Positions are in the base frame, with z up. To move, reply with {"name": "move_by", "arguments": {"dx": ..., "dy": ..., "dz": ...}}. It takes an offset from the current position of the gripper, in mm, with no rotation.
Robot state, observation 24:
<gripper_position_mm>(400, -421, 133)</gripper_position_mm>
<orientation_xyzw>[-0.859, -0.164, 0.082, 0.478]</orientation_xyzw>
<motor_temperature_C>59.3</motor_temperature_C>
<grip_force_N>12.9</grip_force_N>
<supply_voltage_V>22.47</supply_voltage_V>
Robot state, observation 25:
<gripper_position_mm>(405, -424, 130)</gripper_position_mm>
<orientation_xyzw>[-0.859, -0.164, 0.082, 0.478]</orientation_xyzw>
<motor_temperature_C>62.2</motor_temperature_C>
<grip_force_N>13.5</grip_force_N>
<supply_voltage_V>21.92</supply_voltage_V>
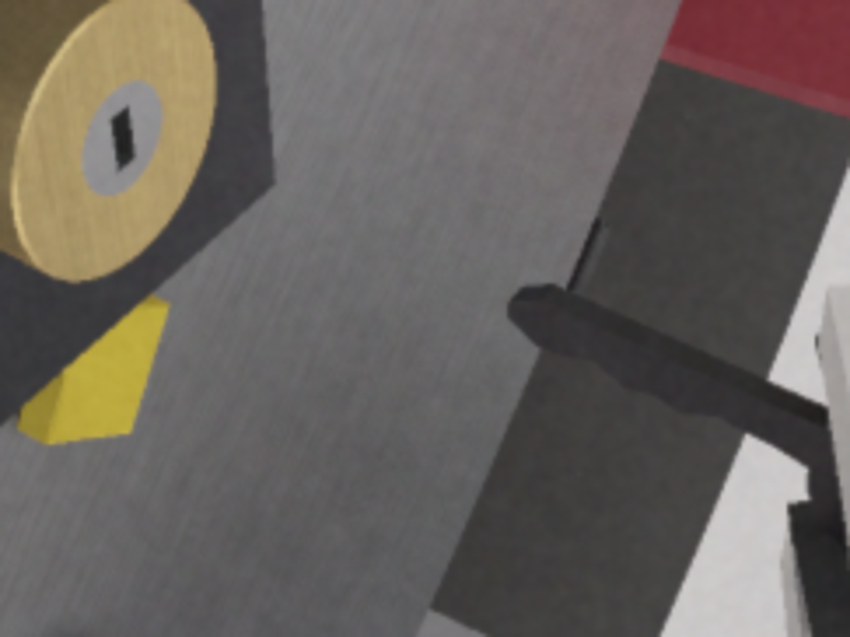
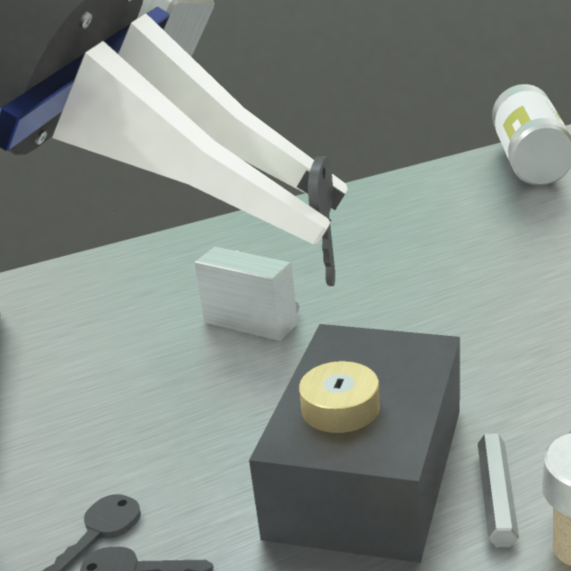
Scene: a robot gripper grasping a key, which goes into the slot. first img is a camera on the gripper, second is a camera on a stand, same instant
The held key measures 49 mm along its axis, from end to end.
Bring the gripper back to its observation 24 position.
{"name": "move_by", "arguments": {"dx": -5, "dy": 3, "dz": 3}}

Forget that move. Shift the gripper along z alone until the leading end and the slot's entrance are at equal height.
{"name": "move_by", "arguments": {"dx": 0, "dy": 0, "dz": -44}}

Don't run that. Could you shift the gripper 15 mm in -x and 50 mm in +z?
{"name": "move_by", "arguments": {"dx": -15, "dy": 0, "dz": 50}}
